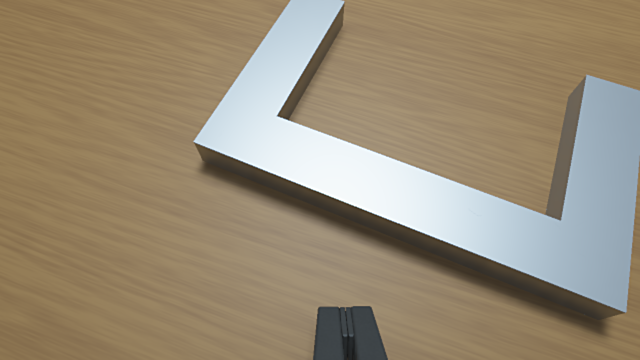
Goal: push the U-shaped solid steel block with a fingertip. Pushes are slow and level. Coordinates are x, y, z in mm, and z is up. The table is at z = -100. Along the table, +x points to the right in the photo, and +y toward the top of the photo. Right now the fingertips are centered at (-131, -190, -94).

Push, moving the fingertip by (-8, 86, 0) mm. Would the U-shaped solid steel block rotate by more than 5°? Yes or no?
Yes

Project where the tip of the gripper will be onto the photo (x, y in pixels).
(320, 115)

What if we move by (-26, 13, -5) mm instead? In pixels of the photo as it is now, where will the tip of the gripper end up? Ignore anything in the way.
(273, 284)
